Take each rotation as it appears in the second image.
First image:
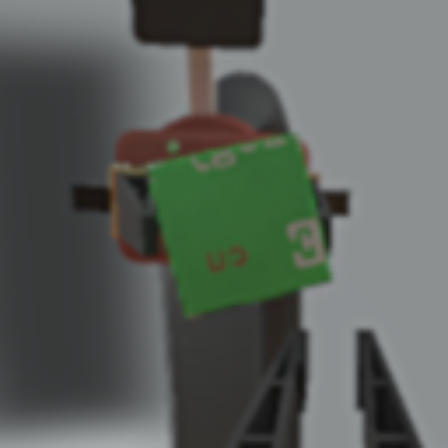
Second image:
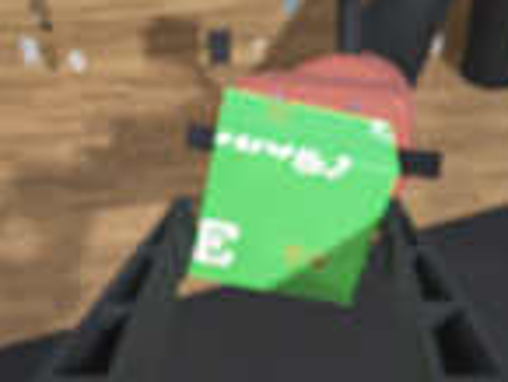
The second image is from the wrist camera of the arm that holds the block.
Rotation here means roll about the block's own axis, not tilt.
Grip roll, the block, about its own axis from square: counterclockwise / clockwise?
Clockwise
